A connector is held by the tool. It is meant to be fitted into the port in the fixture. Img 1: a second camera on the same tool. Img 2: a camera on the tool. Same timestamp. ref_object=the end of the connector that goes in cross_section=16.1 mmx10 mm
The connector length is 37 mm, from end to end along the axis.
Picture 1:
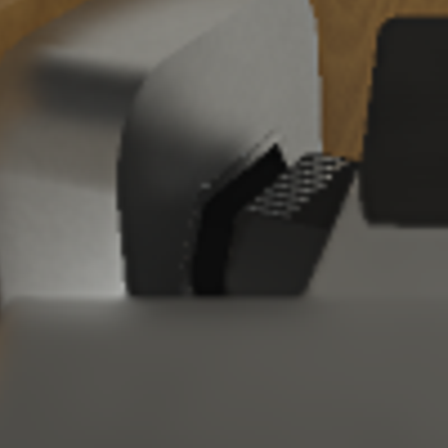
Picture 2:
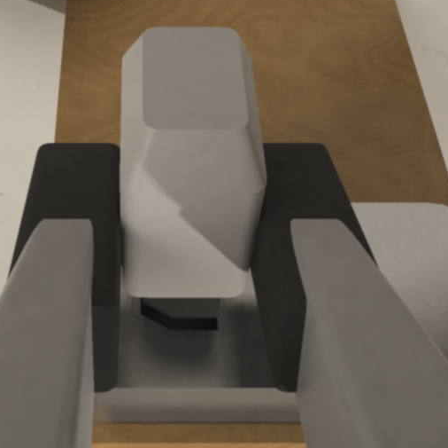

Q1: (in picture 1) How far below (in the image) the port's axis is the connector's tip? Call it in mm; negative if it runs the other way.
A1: 0
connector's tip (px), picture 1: (274, 238)
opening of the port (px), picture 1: (244, 233)
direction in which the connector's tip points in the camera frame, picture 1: [-0.93, -0.17, 0.31]
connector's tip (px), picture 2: (178, 268)
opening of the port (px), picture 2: (177, 278)
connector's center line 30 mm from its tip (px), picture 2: (189, 119)
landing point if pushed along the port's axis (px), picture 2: (177, 278)
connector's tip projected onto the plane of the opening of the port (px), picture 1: (245, 232)
